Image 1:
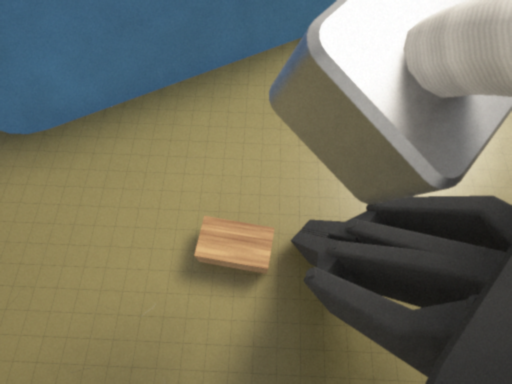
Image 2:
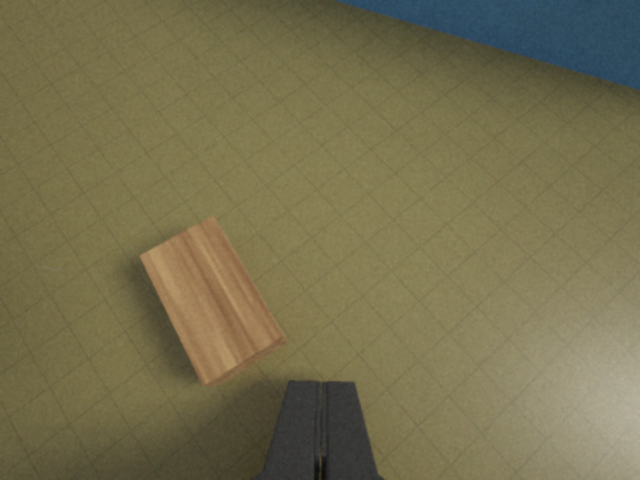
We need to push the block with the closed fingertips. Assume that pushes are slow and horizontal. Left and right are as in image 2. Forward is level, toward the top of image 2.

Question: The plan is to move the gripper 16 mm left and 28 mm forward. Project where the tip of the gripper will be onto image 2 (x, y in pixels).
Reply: (260, 296)

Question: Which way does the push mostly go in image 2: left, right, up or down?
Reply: up

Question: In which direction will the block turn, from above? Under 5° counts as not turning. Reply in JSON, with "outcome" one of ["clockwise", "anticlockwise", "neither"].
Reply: {"outcome": "anticlockwise"}
